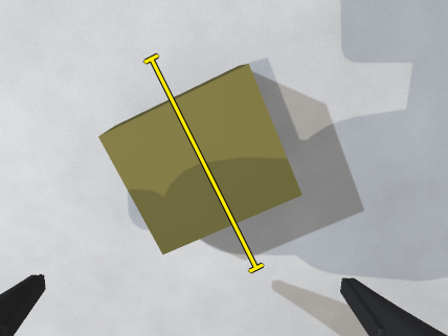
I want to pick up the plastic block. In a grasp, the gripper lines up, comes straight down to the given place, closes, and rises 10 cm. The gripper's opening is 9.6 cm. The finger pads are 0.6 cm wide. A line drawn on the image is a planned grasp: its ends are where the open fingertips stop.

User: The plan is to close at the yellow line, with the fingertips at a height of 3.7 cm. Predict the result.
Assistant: The fingers miss it, and close on air.
